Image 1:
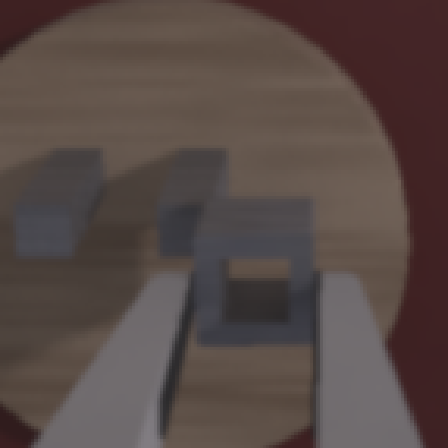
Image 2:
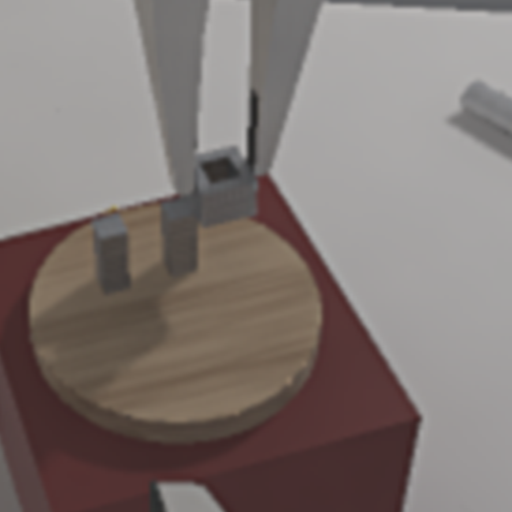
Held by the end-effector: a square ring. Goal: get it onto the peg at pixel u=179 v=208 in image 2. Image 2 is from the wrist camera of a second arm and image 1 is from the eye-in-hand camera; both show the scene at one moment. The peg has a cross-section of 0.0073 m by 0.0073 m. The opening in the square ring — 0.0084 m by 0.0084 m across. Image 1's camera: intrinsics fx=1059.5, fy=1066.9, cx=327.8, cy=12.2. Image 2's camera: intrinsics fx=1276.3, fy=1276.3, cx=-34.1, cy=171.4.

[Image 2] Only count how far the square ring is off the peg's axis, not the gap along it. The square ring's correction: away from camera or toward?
Toward the camera.
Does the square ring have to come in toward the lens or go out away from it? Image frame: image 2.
in
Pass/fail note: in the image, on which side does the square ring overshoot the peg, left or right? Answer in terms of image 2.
Right
